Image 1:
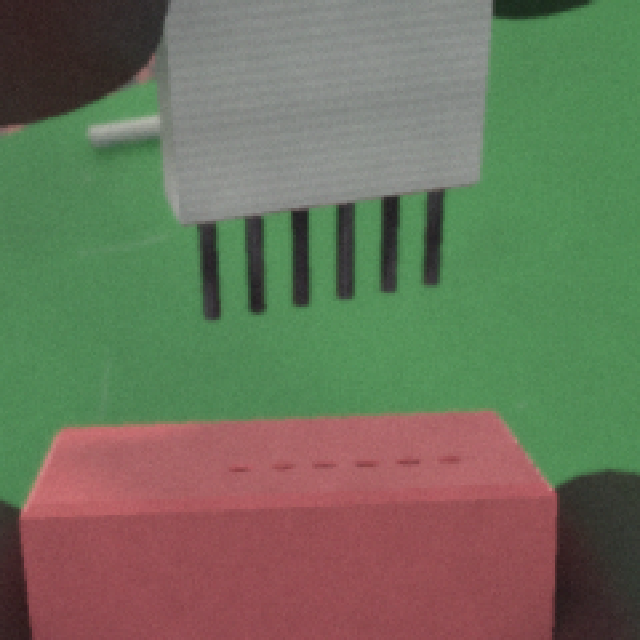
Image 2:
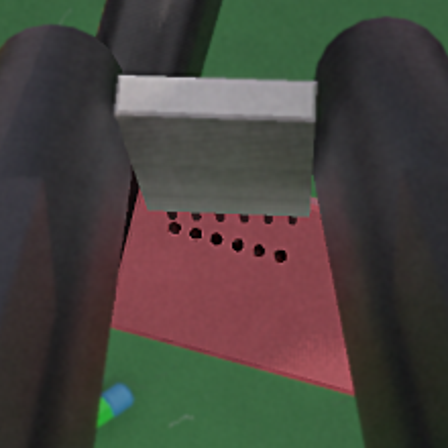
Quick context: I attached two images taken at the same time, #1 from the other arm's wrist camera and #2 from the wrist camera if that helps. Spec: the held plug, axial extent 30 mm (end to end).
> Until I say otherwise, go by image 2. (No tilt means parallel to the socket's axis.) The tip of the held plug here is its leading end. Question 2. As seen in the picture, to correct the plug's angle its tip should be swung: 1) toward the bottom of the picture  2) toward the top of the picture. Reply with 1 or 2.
2

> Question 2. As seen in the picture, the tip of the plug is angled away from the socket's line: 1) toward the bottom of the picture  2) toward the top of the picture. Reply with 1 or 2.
1

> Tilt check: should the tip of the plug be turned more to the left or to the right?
right

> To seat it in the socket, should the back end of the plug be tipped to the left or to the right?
left

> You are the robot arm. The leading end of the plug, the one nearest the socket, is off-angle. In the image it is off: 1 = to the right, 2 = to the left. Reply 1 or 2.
2

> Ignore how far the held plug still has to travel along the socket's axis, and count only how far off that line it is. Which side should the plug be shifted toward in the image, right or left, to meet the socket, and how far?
Left, 2 mm

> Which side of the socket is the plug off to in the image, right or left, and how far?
Right, 2 mm

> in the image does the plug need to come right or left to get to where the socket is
left

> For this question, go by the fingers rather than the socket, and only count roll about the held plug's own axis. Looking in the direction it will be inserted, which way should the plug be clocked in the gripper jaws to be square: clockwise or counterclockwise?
Counterclockwise

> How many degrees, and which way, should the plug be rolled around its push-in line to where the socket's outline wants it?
13° clockwise.

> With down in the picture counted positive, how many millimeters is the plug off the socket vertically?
-3 mm
